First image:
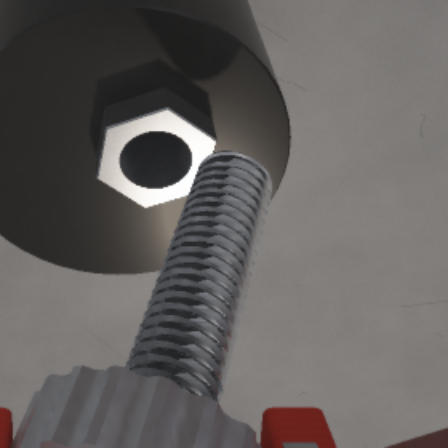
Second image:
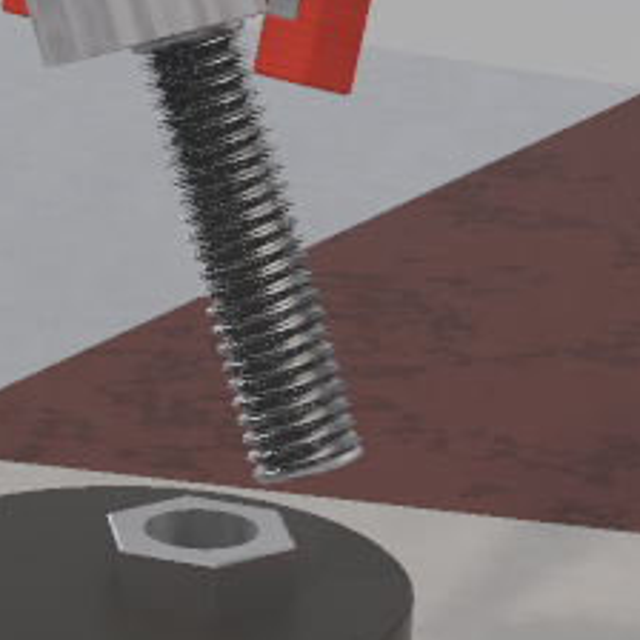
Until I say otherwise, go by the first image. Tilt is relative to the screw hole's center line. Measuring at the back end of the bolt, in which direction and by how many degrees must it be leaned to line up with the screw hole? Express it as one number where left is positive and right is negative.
-20°
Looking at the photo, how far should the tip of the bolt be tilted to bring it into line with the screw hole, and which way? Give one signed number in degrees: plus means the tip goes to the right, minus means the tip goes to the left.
-20°
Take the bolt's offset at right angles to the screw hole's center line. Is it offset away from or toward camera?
Toward
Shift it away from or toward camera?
Away
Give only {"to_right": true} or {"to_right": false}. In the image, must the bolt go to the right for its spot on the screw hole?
{"to_right": false}
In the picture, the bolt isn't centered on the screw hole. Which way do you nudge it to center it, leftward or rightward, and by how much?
Leftward, 15.9 mm
